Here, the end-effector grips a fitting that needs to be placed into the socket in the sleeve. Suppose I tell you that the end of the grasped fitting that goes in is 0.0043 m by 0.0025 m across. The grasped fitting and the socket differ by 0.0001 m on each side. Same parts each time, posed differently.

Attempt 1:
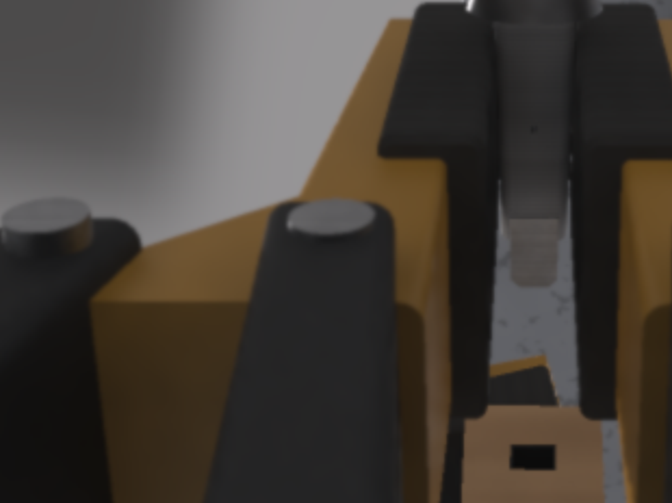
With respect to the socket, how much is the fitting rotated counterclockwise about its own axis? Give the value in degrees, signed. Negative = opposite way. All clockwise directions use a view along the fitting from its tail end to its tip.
0
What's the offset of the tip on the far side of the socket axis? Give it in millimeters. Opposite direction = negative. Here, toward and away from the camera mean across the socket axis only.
0.0
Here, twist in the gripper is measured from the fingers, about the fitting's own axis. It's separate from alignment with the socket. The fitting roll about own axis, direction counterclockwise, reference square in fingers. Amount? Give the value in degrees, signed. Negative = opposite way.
0
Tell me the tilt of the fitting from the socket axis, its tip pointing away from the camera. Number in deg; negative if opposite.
0

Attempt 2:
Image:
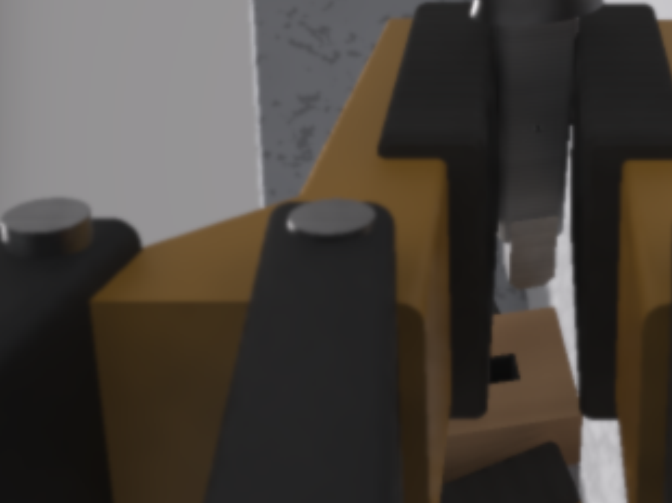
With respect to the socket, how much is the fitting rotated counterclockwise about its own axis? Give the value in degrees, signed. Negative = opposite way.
1
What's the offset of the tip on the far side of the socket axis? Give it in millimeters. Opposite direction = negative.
3.7
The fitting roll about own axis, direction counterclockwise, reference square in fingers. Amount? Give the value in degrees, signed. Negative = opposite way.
12
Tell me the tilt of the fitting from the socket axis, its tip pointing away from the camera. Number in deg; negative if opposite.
0

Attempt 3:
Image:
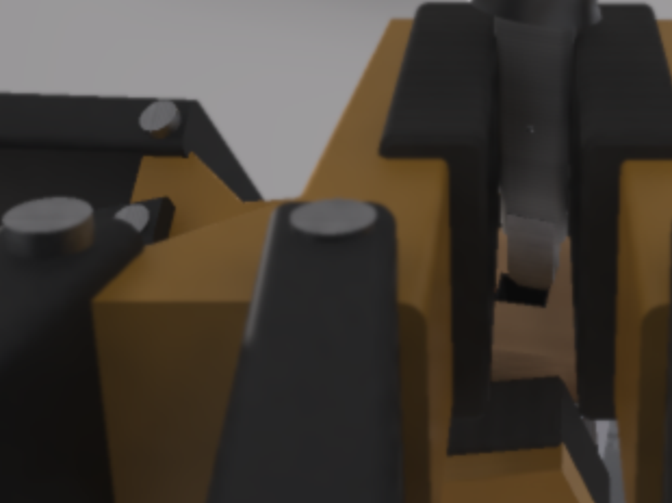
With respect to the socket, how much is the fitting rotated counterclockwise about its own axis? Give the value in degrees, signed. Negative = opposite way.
-3
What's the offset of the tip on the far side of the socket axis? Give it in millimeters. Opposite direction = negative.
-0.1
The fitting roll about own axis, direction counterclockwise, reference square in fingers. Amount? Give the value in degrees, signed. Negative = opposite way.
-14
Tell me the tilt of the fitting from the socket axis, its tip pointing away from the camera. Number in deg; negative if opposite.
-7

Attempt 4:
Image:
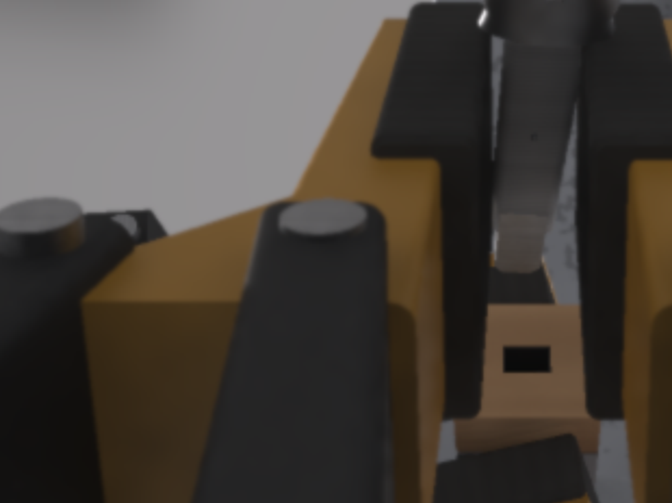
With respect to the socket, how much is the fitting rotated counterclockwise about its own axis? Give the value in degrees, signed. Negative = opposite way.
0
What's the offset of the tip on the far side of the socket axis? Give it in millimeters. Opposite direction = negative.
0.5
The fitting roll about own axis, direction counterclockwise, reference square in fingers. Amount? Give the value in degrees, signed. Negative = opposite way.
0
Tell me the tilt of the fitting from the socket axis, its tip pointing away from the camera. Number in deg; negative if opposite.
-2

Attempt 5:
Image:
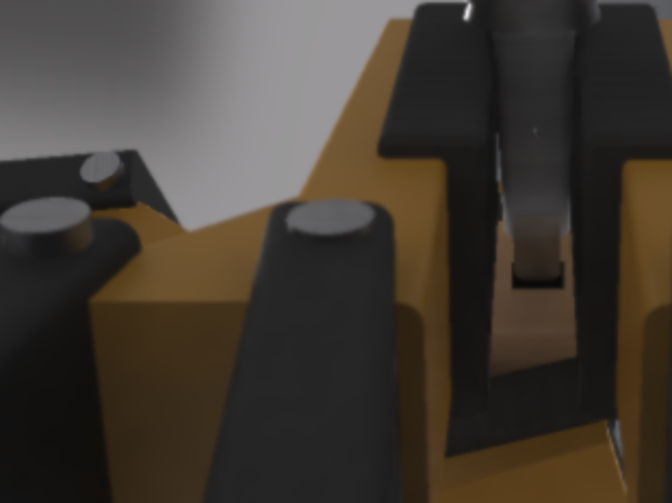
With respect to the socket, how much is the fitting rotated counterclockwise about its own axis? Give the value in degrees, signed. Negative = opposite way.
0
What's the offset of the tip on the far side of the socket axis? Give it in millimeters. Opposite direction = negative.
0.0
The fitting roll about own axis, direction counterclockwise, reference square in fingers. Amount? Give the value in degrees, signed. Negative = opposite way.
0
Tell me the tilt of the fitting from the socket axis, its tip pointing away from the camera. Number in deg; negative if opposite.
0

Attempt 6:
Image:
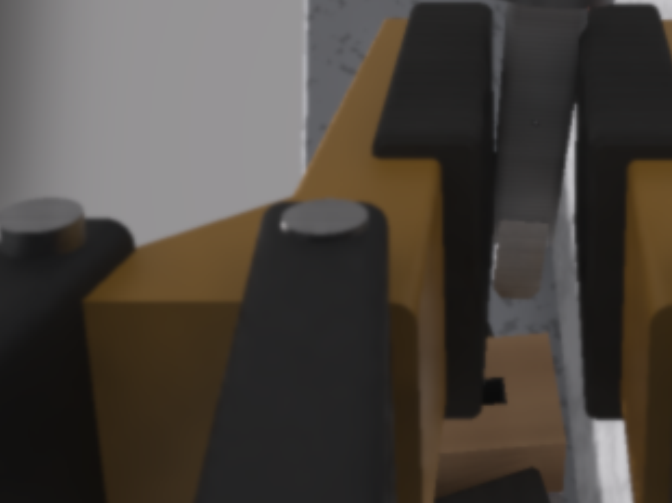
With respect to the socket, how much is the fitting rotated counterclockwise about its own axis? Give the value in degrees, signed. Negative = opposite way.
-7
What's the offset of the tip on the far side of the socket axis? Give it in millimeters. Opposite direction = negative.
3.1
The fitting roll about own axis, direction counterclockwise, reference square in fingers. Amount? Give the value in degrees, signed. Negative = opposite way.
0
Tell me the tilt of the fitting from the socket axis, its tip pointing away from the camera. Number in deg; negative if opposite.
-4
